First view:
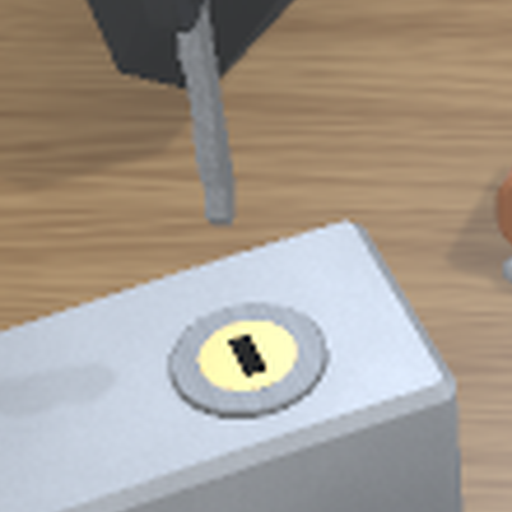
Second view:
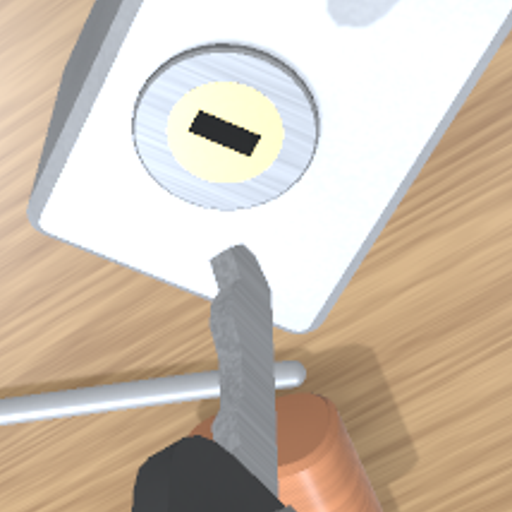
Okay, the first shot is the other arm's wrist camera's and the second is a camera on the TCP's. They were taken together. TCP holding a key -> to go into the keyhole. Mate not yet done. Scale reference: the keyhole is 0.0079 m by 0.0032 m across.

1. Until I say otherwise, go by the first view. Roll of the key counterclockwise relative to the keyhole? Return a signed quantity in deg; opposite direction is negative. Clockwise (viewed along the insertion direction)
-28
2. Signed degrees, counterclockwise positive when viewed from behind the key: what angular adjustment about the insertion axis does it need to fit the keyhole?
+28
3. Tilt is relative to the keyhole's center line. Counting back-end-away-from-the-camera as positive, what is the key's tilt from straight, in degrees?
2 degrees
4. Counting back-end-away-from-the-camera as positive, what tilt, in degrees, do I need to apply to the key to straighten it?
-2 degrees
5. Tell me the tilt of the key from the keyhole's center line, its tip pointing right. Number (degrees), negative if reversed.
1
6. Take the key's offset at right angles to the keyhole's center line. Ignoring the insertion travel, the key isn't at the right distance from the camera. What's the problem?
It's too far from the camera.
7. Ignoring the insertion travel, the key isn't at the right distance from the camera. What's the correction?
Bring it closer to the camera.
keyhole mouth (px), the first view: (247, 355)
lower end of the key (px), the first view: (223, 219)
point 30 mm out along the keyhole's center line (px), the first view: (221, 187)
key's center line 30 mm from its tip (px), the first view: (191, 28)
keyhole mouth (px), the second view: (224, 133)
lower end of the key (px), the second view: (239, 256)
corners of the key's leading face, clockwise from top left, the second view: (222, 256), (243, 243), (256, 257), (235, 269)
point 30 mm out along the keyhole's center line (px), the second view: (211, 290)
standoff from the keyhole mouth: 22.3 mm
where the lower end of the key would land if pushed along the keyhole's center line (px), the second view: (246, 143)
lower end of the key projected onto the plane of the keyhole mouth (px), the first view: (242, 342)
